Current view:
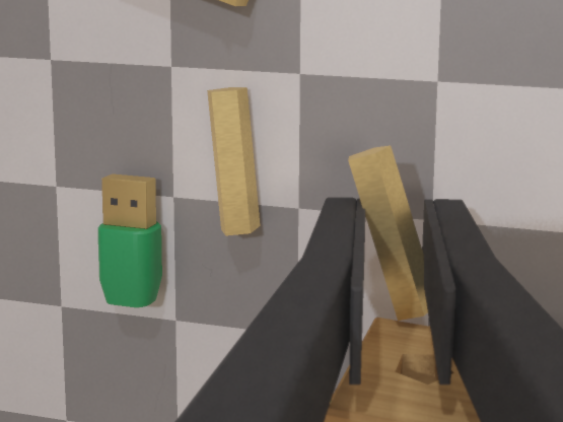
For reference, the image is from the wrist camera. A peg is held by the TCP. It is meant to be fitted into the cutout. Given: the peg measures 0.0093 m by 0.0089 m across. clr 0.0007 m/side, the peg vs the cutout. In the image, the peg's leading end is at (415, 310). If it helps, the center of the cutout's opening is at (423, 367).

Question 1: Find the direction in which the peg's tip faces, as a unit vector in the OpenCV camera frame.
[0.29, 0.96, 0.08]
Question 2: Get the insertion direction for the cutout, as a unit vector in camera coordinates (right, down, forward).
[-0.10, 0.98, 0.16]
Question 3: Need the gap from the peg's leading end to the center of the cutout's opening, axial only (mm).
3.0
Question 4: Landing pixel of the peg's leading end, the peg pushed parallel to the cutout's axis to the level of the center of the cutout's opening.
(414, 323)
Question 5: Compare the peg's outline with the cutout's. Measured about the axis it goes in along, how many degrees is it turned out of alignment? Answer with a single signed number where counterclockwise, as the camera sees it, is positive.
+14 degrees
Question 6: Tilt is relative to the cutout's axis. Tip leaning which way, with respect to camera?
Toward the camera.
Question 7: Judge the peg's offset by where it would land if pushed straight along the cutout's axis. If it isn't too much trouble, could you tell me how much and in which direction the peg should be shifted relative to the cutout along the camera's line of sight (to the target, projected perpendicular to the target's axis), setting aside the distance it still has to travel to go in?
16.7 mm toward the camera
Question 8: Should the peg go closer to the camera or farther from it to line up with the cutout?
Closer
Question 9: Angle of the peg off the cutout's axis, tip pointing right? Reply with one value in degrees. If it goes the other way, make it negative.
22
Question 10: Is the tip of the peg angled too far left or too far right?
Too far right
